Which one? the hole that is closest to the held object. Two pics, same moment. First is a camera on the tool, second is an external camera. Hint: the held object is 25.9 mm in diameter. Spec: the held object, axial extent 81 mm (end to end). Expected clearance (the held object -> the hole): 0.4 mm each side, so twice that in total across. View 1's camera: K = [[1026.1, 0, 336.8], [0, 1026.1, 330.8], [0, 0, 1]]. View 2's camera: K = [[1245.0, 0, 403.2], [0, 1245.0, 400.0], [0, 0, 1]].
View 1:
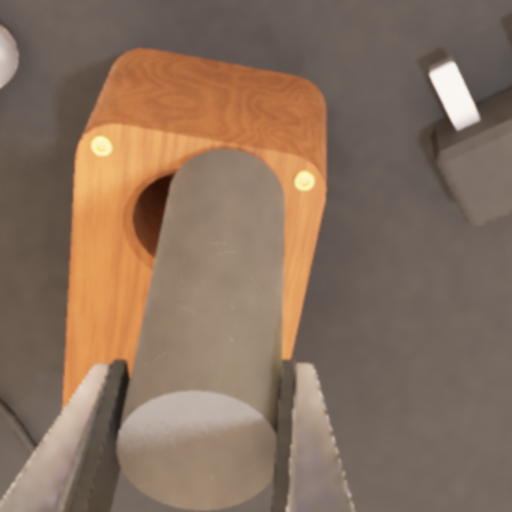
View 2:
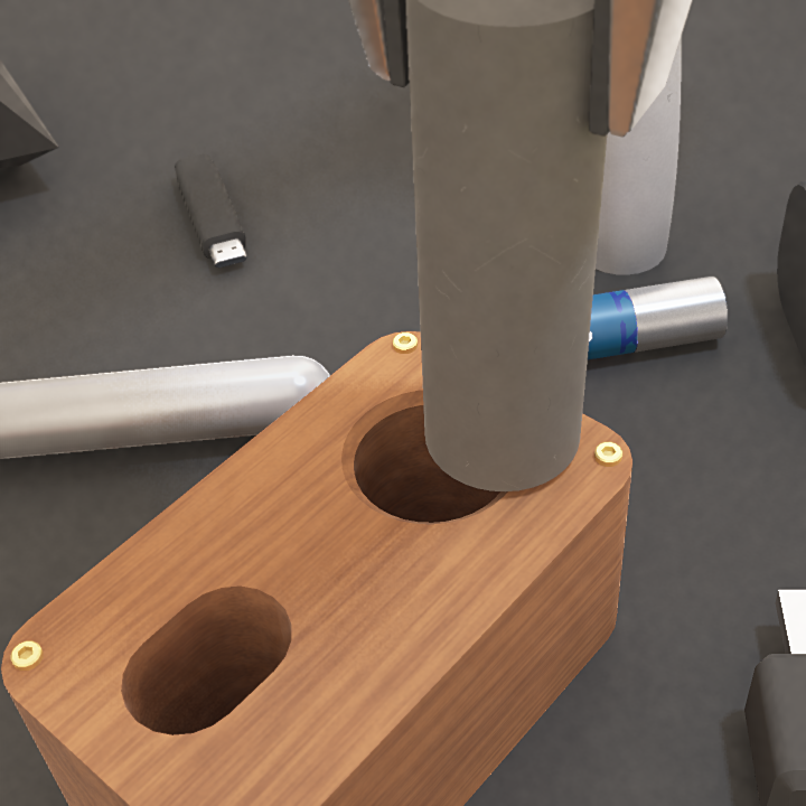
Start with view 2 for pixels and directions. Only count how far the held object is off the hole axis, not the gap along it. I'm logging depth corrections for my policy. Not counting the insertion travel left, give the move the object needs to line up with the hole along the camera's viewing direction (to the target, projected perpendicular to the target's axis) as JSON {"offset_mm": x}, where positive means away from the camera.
{"offset_mm": -2}

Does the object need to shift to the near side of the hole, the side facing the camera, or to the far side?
near

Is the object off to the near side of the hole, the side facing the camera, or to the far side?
far

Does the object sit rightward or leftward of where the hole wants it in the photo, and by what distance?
Rightward, 12 mm

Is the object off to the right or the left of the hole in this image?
The right
